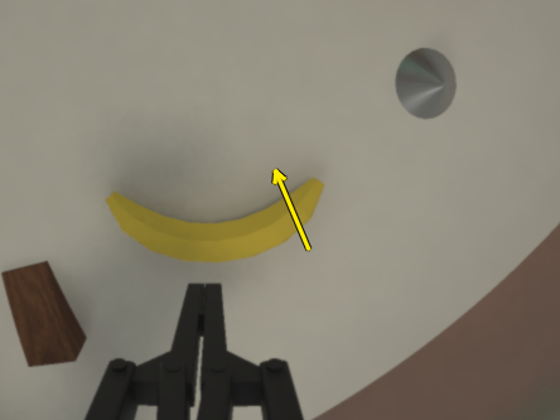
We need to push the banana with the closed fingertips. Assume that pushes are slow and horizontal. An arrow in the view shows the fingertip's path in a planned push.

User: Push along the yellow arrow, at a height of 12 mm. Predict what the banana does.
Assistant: It slides, and turns counterclockwise by about 35° (seen from above).
